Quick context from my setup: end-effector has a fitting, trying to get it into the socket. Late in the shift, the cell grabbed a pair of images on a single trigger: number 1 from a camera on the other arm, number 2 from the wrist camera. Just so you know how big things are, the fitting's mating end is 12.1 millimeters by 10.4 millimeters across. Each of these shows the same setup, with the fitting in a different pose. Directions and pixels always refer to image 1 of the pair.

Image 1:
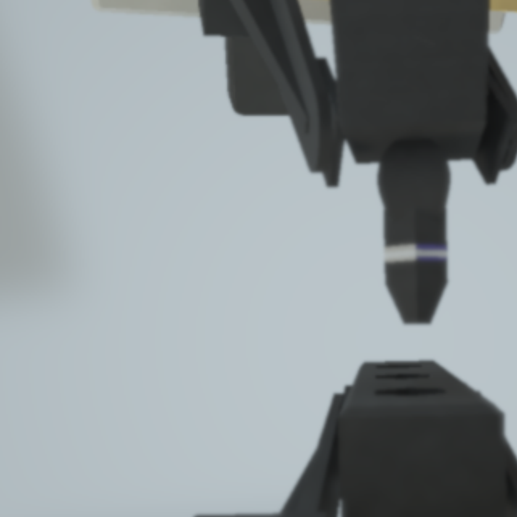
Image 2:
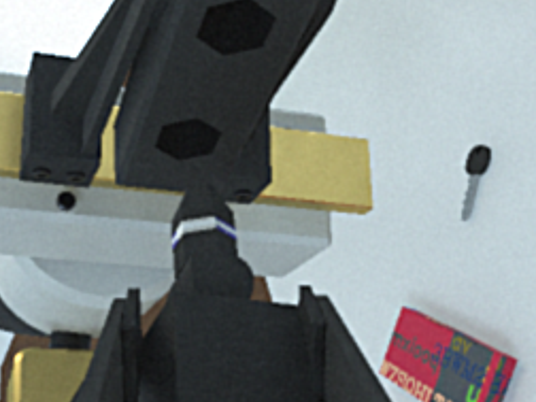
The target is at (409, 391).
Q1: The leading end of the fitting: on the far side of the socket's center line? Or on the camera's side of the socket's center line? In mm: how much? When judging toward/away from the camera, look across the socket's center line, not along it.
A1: far side, 0.1 mm
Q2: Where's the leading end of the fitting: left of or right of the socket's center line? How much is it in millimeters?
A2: right, 1.5 mm
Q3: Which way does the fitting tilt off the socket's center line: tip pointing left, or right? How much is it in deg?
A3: 0°
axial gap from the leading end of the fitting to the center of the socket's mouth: 11.4 mm

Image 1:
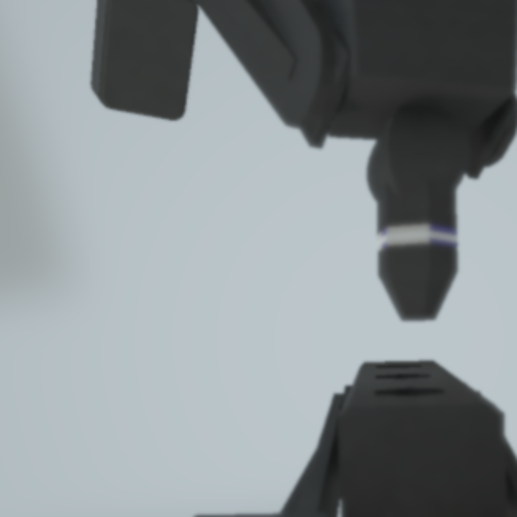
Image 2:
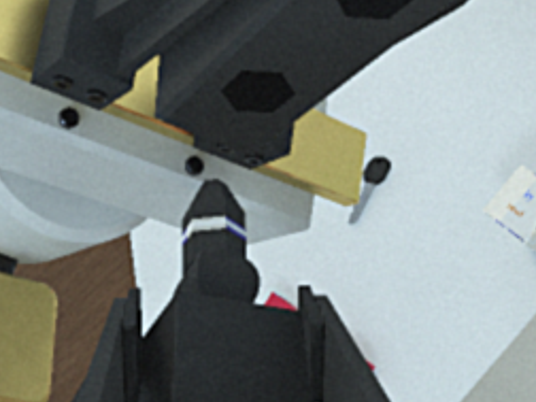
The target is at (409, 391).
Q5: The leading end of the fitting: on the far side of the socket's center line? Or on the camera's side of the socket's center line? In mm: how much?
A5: camera's side, 15.5 mm
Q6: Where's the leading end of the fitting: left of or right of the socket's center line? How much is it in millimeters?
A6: right, 1.6 mm
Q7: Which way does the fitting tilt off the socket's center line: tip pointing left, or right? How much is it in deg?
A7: 0°
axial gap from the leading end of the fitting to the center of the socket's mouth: 12.1 mm
